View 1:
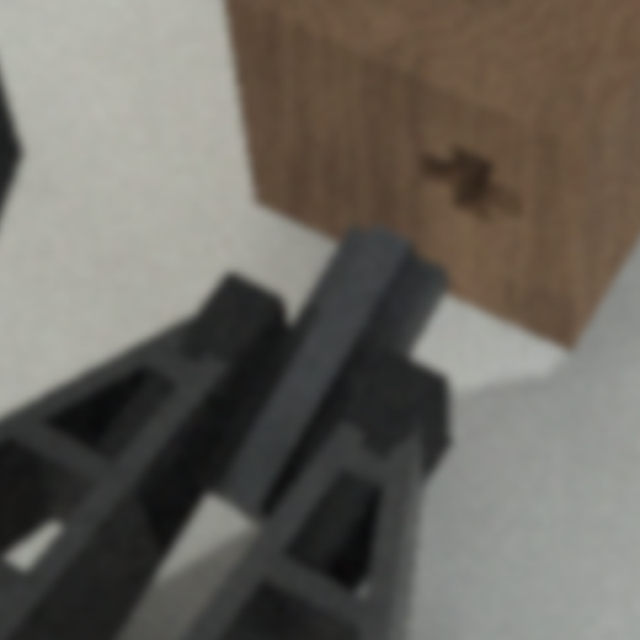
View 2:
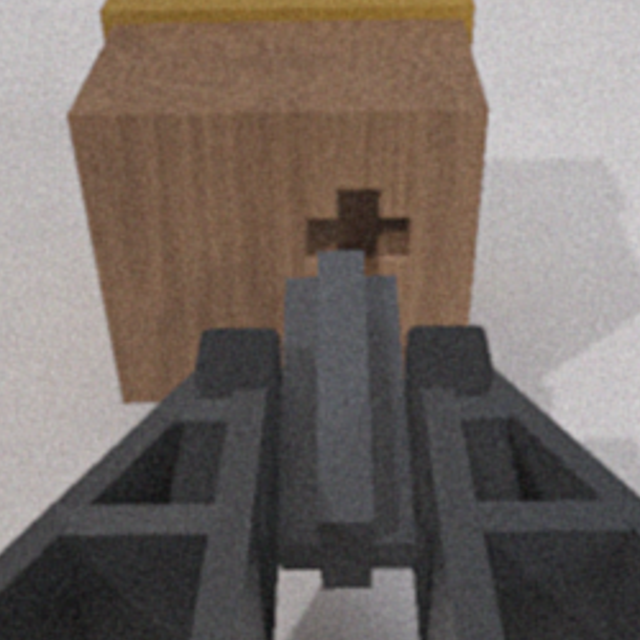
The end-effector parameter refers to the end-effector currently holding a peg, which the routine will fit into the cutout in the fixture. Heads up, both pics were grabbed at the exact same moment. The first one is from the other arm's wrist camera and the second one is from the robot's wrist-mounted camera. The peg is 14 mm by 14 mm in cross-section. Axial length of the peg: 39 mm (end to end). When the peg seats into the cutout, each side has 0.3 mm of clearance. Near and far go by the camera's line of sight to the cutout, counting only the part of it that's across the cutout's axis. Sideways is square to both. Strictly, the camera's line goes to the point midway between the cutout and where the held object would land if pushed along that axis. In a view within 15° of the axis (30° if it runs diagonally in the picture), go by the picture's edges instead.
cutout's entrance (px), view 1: (469, 187)
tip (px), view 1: (401, 254)
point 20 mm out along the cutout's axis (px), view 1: (393, 298)
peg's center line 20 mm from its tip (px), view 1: (324, 385)
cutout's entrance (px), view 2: (358, 239)
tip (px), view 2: (341, 292)
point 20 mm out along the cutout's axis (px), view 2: (361, 321)
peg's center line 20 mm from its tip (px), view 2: (343, 414)
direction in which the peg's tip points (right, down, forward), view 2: [0.00, -0.79, 0.61]
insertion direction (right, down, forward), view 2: [0.01, -0.64, 0.76]
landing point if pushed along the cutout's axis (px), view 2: (340, 238)
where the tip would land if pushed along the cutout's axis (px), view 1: (453, 179)
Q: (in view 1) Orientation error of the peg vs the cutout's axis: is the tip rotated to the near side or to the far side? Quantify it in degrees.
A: 11° to the near side
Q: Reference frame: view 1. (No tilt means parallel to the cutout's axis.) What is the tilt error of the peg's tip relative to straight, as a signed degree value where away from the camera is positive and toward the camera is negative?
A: -11°
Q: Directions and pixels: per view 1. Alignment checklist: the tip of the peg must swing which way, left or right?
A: right
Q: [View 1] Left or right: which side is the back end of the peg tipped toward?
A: Right
